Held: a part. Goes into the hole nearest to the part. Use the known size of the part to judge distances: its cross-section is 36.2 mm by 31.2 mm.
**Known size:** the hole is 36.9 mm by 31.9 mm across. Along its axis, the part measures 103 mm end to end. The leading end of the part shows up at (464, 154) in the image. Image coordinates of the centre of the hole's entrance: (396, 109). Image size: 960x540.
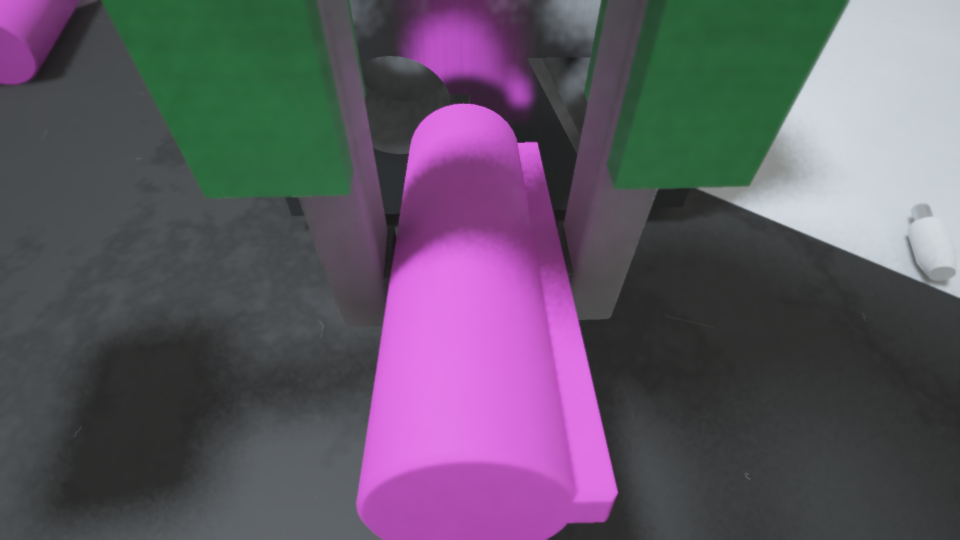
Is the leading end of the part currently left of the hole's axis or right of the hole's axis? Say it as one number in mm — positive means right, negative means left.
19.6
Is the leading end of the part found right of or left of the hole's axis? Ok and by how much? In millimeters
Right, 19.6 mm
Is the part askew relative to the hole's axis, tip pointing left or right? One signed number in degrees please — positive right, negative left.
2
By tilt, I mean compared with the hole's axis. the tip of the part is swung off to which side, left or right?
right
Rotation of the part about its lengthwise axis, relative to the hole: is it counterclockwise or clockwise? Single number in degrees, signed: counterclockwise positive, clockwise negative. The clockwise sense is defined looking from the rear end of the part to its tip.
0
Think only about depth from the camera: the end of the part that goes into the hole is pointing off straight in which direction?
Away from the camera
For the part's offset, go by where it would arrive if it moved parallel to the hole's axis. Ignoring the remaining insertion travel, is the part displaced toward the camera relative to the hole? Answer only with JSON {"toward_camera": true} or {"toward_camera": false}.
{"toward_camera": false}
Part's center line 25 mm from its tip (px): (465, 203)
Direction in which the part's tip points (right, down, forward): [-0.03, -0.66, 0.75]
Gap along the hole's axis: 9.7 mm
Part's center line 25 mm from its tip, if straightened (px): (467, 216)
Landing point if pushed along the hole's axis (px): (463, 134)
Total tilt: 10°
